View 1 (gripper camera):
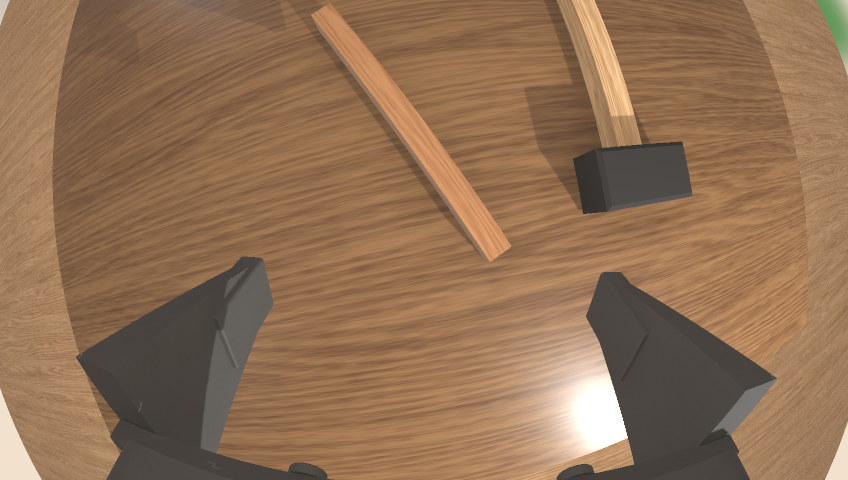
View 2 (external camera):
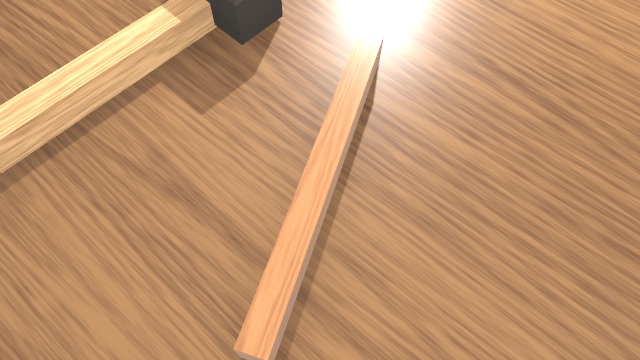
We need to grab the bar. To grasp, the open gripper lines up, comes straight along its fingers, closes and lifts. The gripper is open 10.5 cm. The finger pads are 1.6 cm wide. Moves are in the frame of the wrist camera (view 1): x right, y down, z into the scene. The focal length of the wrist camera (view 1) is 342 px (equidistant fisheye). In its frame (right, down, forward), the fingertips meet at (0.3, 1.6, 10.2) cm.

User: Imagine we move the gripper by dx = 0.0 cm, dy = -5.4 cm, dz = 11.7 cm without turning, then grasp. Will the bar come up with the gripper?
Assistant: Yes

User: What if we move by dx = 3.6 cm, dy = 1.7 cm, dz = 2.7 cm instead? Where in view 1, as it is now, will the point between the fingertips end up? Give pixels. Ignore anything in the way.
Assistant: (522, 322)

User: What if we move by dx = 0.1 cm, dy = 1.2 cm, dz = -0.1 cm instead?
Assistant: (436, 332)

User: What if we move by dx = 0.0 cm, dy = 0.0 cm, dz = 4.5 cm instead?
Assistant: (430, 277)

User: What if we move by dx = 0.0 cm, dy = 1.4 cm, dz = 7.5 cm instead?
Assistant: (429, 297)
